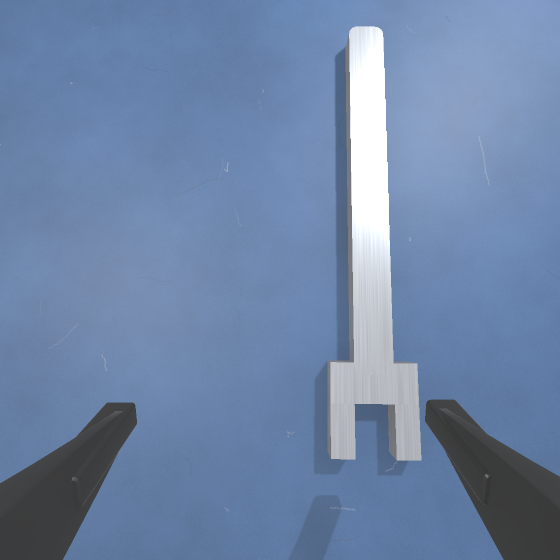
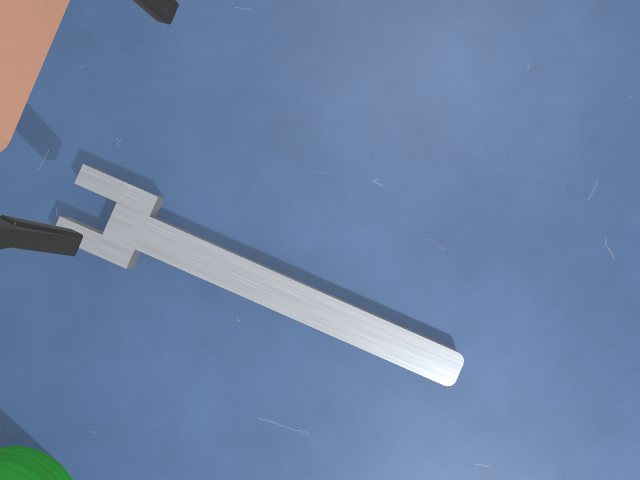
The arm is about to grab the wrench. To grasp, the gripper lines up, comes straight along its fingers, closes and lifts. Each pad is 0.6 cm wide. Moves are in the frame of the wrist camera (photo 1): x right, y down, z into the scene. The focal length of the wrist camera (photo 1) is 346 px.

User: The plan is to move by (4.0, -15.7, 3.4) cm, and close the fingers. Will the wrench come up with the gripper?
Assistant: No

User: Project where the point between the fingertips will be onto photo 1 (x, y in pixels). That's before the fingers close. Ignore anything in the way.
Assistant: (374, 16)
